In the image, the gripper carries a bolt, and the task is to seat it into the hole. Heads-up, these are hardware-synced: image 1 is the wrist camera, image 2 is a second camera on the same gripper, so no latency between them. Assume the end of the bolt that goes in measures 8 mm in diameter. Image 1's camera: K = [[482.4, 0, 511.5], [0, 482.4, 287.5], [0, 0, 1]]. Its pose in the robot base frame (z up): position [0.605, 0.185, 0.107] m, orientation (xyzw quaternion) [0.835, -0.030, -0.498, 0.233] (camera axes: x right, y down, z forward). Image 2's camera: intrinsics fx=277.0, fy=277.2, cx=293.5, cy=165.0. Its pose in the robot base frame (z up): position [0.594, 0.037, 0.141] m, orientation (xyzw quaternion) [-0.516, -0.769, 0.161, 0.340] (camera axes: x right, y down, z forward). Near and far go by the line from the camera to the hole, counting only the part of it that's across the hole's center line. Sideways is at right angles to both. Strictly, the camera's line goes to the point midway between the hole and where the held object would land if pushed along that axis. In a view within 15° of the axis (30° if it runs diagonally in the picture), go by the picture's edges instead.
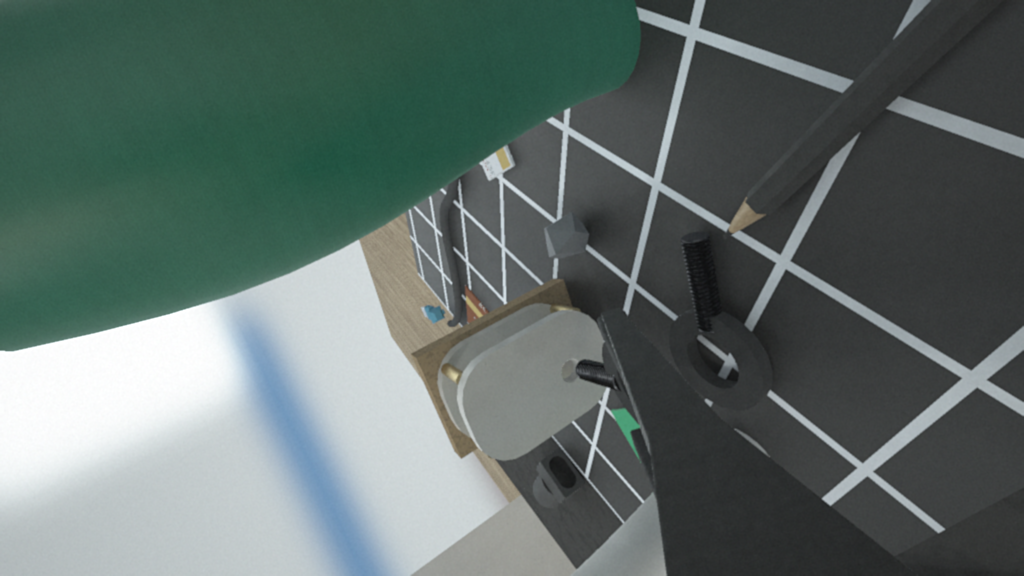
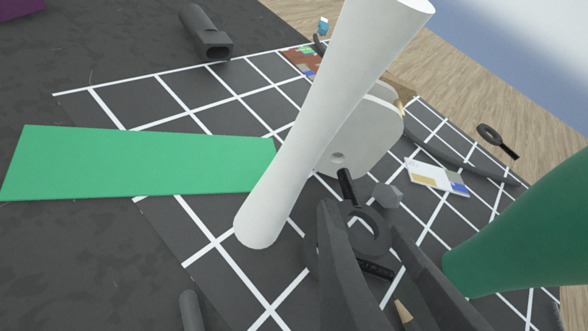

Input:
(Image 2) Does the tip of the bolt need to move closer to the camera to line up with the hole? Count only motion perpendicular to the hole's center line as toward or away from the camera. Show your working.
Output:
Image 2: leading end at [342, 171], hole at [337, 157]
Image 1: leading end at [584, 369], hole at [571, 370]
Let g be the gap along the axis, d the offset away from image 2's camera, and s the offset to the right in image 2
s ≈ 3.4 mm
In image 2 it looks 8.5 mm out along the axis: 0.7 g + 0.71 d - 0.01 s = 8.5
In image 1 it looks -2.4 mm across the axis (down is positive): -0.96 d - 0.27 s = -2.4
Solving: g = 10.6 mm, d = 1.5 mm
Final answer: yes

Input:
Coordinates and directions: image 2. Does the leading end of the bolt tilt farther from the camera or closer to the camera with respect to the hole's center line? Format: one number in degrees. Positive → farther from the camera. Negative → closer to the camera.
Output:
1

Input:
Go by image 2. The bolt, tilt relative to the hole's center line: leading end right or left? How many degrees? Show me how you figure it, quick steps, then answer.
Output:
Leading end at [342, 171]
50 mm back along its center line: [365, 243]
If it were straight, that would be at [339, 245]
The difference has a component of 25.8 px right
At about 2.05 px/mm, that's 25.8 / 2.05 = 12.6 mm
Its back end leans asin(12.6 / 50) = 15° that way, so its leading end points left
Final answer: 15° left

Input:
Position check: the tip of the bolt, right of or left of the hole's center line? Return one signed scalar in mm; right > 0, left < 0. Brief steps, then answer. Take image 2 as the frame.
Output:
Leading end at [342, 171], hole at [337, 157]
Gap along the axis ≈ 10.6 mm
Pushed straight in, it lands at [343, 159]
Its miss has a component of 5.4 px right
Scale that way ≈ 1.56 px/mm
Offset = 5.4 / 1.56 = 3.5 mm
Final answer: 3.5
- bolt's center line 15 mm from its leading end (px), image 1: [602, 374]
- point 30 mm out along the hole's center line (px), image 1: [622, 392]
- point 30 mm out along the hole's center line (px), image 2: [335, 194]
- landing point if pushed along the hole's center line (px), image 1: [568, 362]
